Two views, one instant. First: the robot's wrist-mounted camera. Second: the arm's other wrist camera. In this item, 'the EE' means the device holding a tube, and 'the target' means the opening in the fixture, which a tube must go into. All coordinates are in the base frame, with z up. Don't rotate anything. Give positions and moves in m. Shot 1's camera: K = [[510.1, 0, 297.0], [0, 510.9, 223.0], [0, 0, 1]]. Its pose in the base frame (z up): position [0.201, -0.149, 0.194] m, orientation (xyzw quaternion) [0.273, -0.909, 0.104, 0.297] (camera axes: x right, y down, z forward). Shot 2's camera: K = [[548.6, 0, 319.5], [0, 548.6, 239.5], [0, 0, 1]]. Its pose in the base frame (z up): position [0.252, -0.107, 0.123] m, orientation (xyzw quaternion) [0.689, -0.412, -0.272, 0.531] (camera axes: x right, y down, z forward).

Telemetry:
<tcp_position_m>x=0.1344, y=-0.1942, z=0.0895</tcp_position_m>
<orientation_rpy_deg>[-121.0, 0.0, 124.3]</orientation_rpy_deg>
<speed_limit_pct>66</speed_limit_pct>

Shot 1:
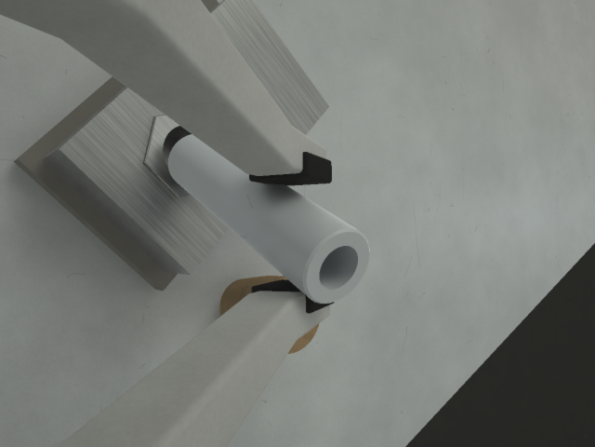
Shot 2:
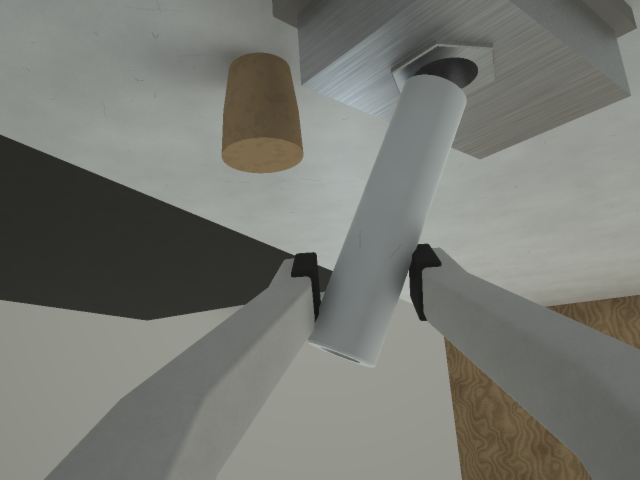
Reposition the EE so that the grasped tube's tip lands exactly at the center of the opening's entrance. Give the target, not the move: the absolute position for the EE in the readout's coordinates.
x=0.1357, y=-0.1978, z=0.0835

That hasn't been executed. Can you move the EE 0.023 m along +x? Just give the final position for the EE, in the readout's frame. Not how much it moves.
x=0.1574, y=-0.1942, z=0.0895
